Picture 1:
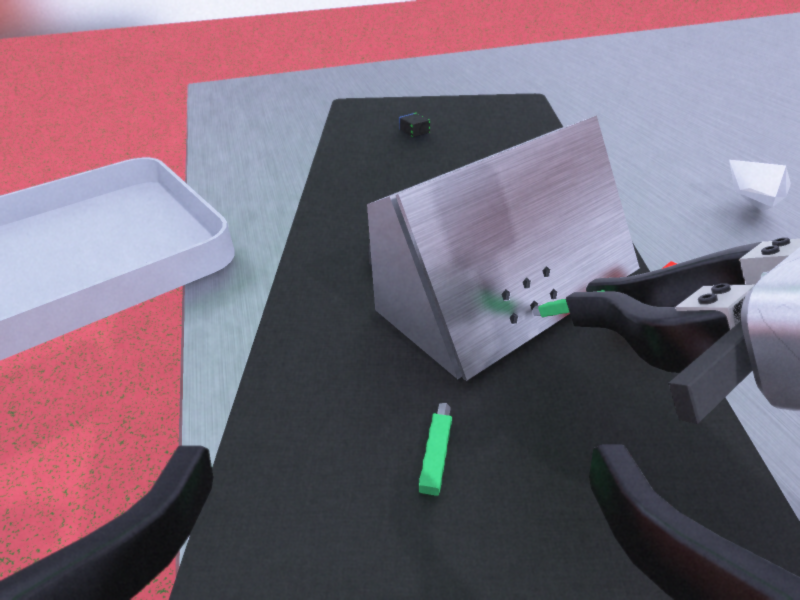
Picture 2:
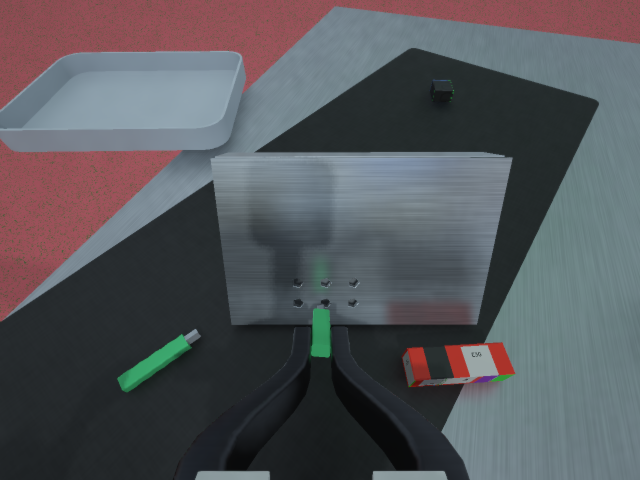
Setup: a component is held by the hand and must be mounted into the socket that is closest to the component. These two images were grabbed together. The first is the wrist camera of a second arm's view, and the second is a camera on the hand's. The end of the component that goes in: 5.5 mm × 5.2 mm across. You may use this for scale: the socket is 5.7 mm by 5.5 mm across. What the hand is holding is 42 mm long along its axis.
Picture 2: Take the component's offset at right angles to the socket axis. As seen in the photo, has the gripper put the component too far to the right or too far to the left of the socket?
It has put it too far to the left.
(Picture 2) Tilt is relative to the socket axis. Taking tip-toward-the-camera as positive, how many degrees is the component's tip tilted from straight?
-10 degrees
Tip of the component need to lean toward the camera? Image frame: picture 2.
Yes
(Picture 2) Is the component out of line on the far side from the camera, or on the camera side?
On the far side from the camera, 2 mm.
